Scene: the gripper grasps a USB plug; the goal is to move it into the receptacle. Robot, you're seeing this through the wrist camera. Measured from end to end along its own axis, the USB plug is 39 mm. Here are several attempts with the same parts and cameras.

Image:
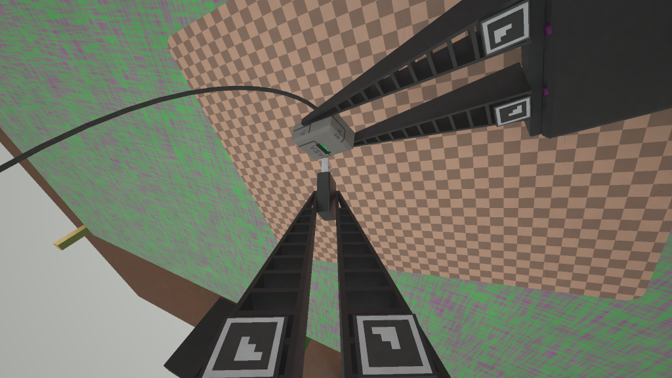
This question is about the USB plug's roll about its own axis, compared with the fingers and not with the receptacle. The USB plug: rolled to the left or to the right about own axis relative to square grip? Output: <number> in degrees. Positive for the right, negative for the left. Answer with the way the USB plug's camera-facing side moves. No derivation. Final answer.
-14

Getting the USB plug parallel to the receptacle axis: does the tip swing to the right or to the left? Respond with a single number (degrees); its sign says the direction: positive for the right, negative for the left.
8

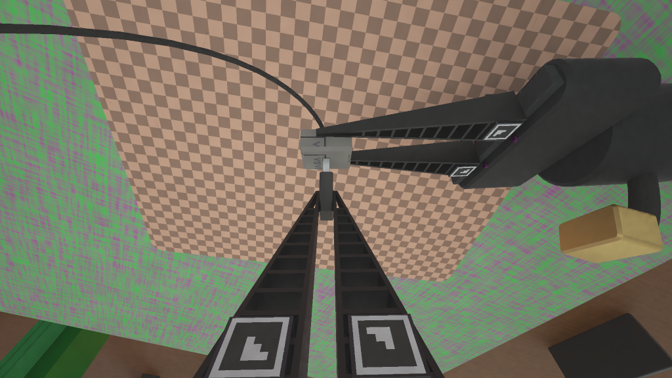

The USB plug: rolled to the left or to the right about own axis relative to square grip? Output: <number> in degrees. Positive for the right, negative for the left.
0

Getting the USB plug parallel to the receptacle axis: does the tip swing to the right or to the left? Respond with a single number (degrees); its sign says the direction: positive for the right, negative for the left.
0

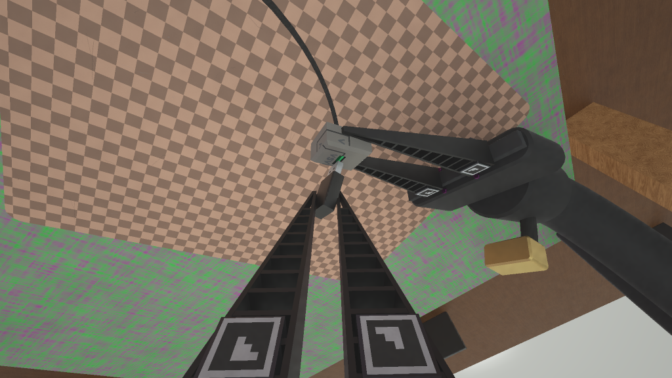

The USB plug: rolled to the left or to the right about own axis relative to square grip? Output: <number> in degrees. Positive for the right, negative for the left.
31

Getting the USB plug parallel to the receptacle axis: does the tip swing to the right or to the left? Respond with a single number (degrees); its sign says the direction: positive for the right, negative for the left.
-14

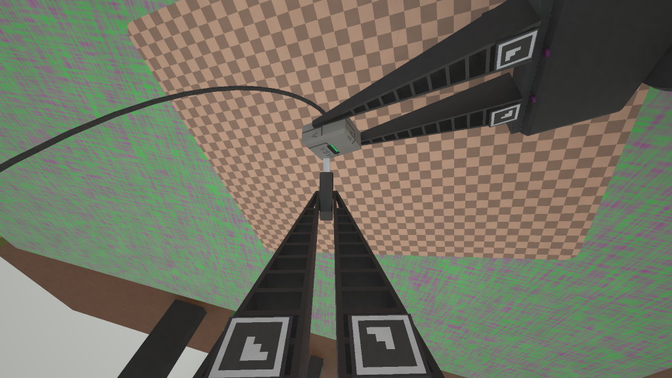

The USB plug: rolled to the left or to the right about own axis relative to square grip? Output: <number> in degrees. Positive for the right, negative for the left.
0

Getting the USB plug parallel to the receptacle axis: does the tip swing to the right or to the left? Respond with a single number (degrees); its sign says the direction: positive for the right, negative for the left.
0

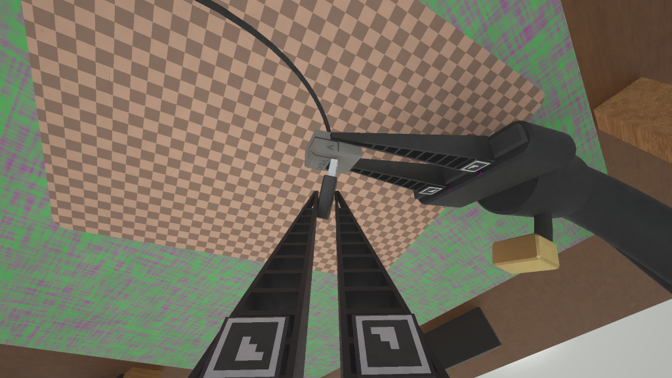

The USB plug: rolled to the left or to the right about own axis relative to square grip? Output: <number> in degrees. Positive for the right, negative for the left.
-2

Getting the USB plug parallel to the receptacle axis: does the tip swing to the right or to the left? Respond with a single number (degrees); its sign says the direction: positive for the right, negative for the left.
-12

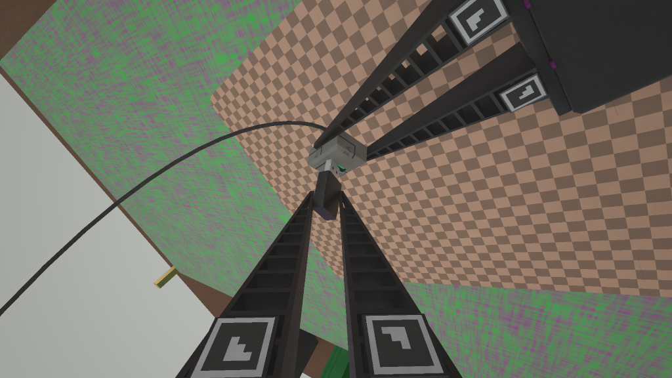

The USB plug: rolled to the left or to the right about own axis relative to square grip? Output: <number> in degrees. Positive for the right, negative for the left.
-29

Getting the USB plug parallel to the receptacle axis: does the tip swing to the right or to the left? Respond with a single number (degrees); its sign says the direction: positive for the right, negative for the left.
-2

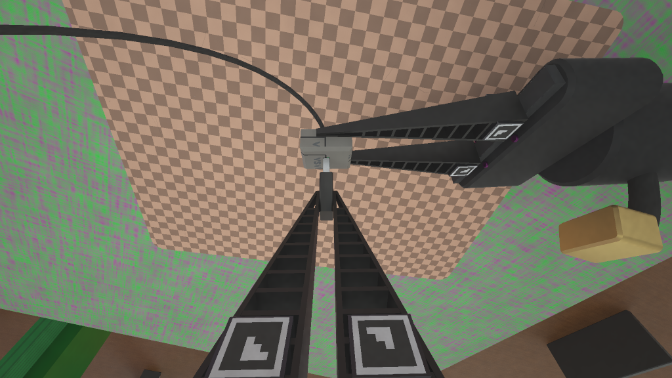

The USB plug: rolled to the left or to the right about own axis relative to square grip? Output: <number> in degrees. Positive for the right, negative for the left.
0

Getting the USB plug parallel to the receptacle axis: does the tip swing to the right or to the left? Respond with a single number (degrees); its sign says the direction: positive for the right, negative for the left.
0

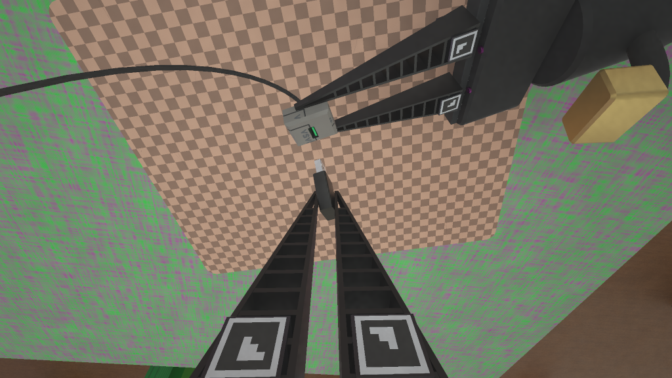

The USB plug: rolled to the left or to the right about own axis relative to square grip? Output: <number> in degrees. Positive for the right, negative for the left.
-15

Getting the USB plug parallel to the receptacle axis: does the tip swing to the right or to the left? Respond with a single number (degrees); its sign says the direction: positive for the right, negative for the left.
0
